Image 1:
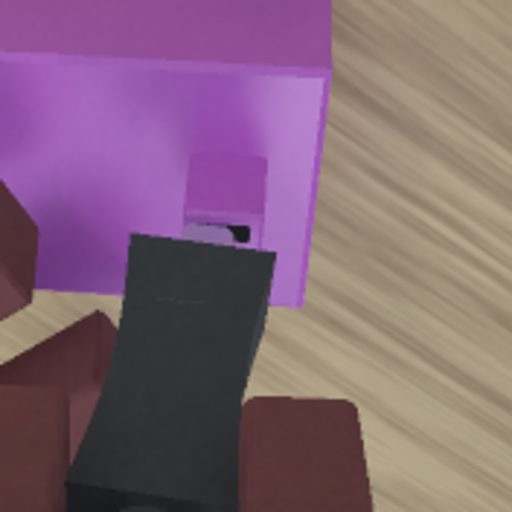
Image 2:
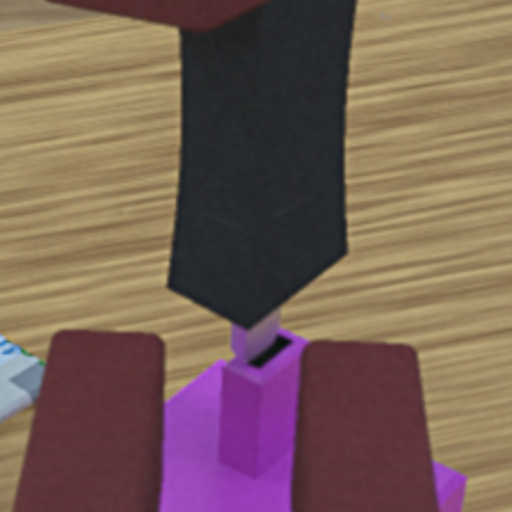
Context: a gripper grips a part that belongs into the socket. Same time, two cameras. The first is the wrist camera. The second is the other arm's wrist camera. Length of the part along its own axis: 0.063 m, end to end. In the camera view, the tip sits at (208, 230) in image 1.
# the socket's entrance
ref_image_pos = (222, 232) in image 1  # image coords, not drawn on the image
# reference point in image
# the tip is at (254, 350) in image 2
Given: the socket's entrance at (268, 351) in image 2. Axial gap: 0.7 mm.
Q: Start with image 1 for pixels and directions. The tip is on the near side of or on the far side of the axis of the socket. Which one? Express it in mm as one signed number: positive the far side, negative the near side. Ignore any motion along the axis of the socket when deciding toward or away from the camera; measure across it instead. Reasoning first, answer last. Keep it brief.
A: Image 1: tip at (208, 230), socket at (222, 232)
Image 2: tip at (254, 350), socket at (268, 351)
Let g be the gap along the axis, d the offset away from image 1's camera, and s the offset to the right in image 1
s ≈ -1.4 mm
In image 1 it looks -0.1 mm out along the axis: 0.53 g + 0.85 d + 0.01 s = -0.1
In image 2 it looks 0.0 mm out along the axis: 0.8 g - 0.34 d + 0.5 s = 0.0
Solving: g = 0.7 mm, d = -0.5 mm
Answer: -0.5
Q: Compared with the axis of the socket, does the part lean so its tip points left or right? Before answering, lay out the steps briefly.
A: Tip at (208, 230)
30 mm back along its center line: (171, 414)
If it were straight, that would be at (190, 410)
The difference has a component of 18.5 px left
At about 11.24 px/mm, that's 18.5 / 11.24 = 1.6 mm
Its back end leans asin(1.6 / 30) = 3° that way, so its tip points right
Answer: right
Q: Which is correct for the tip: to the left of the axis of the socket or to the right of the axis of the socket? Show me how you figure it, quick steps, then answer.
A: Tip at (208, 230), socket at (222, 232)
Gap along the axis ≈ 0.7 mm
Pushed straight in, it lands at (208, 226)
Its miss has a component of 13.8 px left
Scale that way ≈ 9.72 px/mm
Offset = 13.8 / 9.72 = 1.4 mm
Answer: left
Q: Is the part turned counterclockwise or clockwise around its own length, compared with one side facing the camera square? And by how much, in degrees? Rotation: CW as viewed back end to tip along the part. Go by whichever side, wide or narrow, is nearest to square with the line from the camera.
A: counterclockwise, 4°
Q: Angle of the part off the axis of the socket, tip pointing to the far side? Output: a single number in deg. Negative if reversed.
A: -1
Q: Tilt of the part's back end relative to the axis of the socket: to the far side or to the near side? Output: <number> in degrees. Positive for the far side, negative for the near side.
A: 1
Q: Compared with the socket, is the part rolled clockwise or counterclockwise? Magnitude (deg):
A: clockwise, 3°
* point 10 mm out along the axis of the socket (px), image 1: (217, 287)
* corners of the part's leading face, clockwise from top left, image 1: (190, 222), (228, 227), (226, 238), (189, 233)
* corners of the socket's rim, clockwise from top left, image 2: (241, 361), (277, 332), (295, 341), (259, 370)
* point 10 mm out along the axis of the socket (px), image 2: (274, 262)
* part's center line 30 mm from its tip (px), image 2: (266, 62)
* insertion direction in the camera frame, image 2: [0.00, 0.75, 0.66]
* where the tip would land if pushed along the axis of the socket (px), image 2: (254, 355)
